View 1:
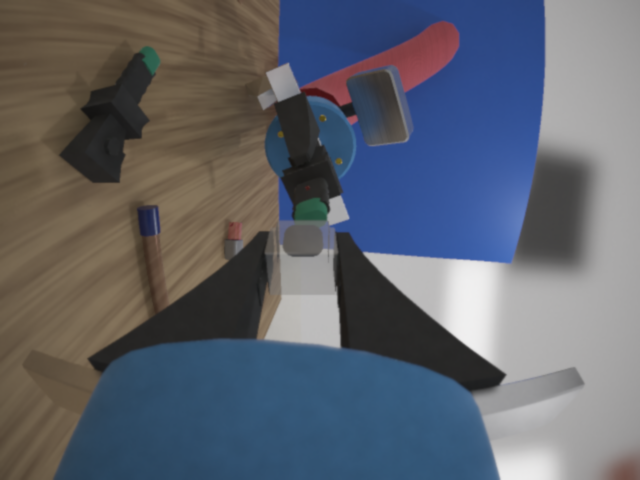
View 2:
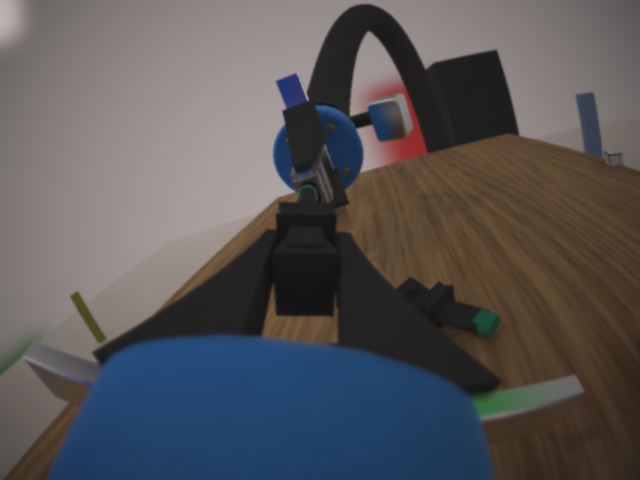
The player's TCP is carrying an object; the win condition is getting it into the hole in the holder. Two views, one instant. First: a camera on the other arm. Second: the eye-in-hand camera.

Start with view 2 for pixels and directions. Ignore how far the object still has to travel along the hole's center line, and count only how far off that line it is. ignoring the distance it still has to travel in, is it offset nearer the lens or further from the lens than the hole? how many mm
nearer the lens, 2.4 mm
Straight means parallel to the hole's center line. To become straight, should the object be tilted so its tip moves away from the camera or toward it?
It should be tilted so its tip moves toward the camera.
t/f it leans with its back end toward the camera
true
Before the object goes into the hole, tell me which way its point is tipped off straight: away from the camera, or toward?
Away
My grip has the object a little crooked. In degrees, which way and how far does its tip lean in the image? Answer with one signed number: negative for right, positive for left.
3°
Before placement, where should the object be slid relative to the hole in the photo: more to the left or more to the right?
It should be slid more to the right.
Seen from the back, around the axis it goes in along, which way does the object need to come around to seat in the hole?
Counterclockwise
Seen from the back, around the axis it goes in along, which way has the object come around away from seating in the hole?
Clockwise
